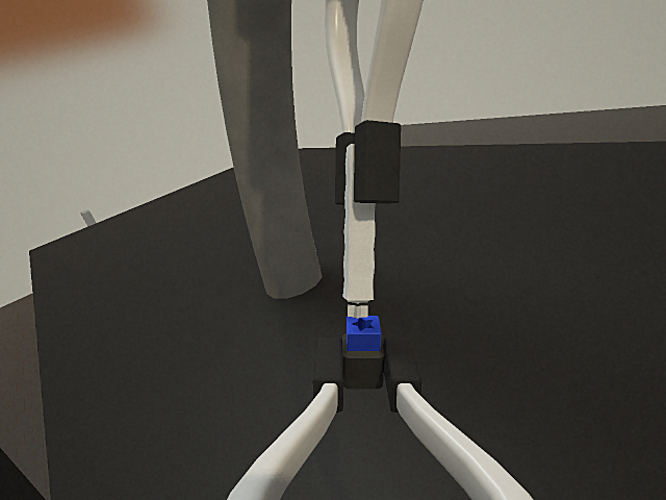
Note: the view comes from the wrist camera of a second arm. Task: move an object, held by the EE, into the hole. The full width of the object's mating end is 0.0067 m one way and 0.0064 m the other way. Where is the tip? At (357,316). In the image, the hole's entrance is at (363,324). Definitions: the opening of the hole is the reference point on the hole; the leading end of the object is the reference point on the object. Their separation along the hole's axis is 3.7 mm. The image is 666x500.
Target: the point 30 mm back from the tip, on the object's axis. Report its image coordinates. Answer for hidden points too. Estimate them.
(359,226)

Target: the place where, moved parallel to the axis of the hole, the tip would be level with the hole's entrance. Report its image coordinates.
(357,325)

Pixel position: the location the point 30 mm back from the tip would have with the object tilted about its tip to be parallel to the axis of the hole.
(359,233)

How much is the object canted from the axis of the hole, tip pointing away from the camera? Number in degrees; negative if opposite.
-20.8

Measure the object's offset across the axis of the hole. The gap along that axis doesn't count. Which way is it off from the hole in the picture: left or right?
Left

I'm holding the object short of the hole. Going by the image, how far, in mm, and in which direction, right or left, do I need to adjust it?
2.0 mm, right

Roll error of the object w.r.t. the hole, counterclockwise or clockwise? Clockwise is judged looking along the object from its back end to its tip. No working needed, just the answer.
Counterclockwise

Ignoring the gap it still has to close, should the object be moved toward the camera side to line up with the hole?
No

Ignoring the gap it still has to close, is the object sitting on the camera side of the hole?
Yes
